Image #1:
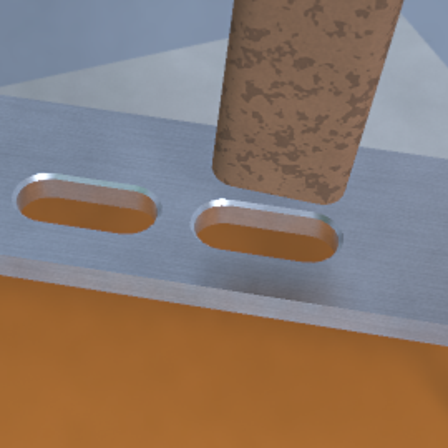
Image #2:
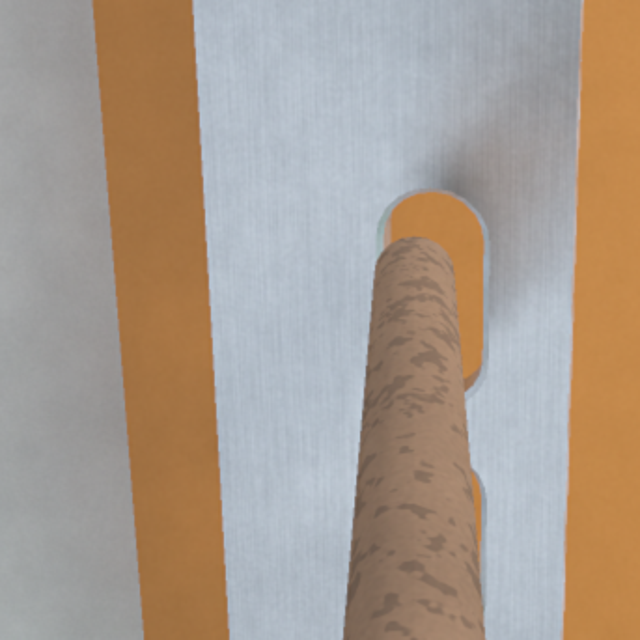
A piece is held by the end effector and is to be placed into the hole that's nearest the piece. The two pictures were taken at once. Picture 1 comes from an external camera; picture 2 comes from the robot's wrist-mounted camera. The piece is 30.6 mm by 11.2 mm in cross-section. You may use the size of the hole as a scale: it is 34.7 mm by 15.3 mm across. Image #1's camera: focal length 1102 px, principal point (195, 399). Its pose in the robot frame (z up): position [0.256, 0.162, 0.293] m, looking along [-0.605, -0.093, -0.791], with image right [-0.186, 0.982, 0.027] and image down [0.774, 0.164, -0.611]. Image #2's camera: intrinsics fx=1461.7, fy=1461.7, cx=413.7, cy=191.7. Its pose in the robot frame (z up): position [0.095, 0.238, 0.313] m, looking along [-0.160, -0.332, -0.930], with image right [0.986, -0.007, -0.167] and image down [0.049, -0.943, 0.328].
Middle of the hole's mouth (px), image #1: (266, 230)
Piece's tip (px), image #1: (278, 175)
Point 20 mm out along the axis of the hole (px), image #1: (273, 164)
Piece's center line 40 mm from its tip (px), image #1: (307, 43)
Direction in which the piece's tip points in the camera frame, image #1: [-0.07, 0.46, 0.89]
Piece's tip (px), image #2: (414, 340)
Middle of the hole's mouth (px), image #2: (432, 301)
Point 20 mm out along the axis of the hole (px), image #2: (410, 358)
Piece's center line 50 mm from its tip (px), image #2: (414, 503)
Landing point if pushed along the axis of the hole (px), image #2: (432, 292)
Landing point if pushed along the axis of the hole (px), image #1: (272, 231)
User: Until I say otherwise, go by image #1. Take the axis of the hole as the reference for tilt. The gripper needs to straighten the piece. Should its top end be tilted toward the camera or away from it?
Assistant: away
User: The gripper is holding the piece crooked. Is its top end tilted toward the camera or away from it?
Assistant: toward
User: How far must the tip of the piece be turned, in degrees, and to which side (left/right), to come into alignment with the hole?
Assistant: 4 degrees, right
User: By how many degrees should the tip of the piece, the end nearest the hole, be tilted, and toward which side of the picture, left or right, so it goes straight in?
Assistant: 4° to the right
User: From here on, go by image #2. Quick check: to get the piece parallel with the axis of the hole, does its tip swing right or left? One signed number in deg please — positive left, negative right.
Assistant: -7
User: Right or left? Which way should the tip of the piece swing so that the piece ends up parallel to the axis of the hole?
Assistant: Right
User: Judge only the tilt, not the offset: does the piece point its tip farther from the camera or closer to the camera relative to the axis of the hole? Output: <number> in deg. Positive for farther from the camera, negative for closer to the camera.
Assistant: 8
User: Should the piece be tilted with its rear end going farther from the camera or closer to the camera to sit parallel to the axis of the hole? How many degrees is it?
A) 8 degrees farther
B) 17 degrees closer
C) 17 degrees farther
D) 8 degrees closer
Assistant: A
